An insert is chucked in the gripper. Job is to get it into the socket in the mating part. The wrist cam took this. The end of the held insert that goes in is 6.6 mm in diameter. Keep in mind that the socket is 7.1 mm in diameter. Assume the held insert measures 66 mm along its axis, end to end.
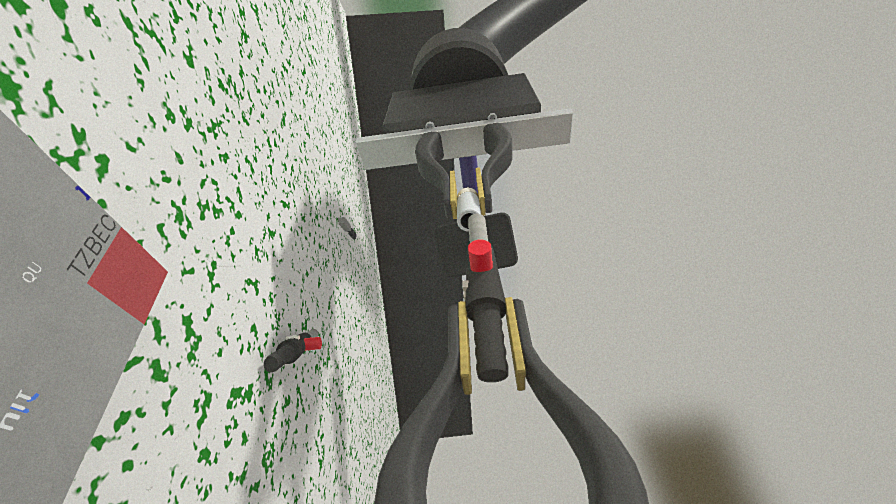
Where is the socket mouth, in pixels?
(469, 221)

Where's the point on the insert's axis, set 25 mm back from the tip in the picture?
(481, 265)

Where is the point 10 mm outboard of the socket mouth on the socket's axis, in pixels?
(470, 232)

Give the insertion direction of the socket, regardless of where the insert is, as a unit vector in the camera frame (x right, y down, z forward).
[0.03, -0.53, 0.85]

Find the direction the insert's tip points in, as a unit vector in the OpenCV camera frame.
[0.00, -0.69, 0.73]

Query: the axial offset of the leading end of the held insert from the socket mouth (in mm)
3

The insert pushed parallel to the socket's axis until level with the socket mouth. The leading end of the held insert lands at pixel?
(476, 216)

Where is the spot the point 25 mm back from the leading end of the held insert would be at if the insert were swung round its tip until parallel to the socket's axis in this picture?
(480, 253)

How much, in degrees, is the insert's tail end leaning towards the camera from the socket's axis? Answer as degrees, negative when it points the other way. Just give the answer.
-12

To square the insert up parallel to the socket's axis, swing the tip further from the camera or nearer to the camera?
further

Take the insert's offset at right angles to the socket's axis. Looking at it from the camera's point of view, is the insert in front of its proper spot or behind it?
front

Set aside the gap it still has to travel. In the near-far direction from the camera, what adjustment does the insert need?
Move it farther from the camera.
